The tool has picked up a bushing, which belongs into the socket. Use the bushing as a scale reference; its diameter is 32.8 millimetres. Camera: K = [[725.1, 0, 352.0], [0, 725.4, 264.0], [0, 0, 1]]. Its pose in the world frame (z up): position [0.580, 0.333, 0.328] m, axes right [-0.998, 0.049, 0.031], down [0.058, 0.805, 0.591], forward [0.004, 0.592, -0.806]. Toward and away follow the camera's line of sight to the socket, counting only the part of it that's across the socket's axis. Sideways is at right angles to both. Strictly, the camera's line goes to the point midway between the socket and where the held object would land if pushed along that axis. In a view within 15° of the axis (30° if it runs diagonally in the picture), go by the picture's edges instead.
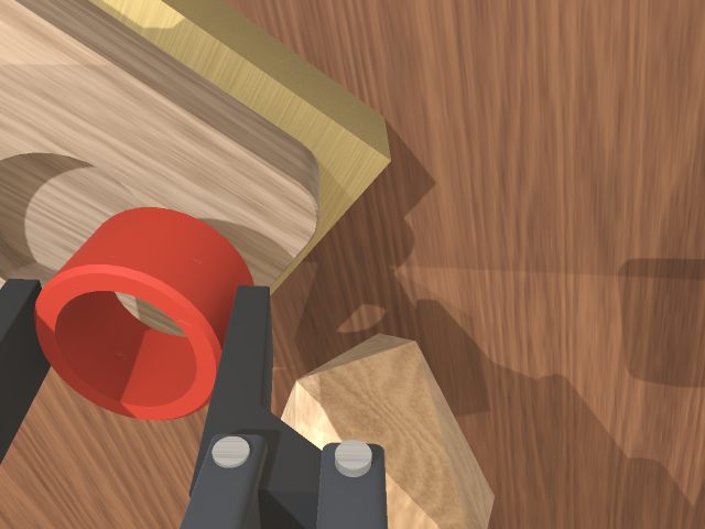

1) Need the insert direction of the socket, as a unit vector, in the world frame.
[0.00, 0.00, -1.00]
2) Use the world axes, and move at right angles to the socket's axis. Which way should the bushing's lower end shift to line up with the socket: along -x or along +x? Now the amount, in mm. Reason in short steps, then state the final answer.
Move right ≈ -22.0 mm, along [-0.86, 0.50, 0.00]
Move farther from the camera ≈ 7.5 mm, along [0.50, 0.86, 0.00]
x: -22.0 × -0.86 + 7.5 × 0.5 = 22.7 mm
=> 22.7 mm +x
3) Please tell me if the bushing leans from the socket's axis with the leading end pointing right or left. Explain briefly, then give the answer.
Leading end at [170, 285]
10 mm back along its center line: [148, 317]
If it were straight, that would be at [160, 320]
The difference has a component of 12.1 px left
At about 5.87 px/mm, that's 12.1 / 5.87 = 2.1 mm
Its rear end leans asin(2.1 / 10) = 12° that way, so its leading end points right
=> Right
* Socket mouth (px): [61, 234]
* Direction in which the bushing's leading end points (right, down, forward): [0.18, -0.54, 0.82]
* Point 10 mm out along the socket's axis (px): [45, 264]
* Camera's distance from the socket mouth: 15.3 cm
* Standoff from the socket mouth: 12.4 mm
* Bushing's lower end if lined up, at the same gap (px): [41, 272]
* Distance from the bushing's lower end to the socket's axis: 23.2 mm
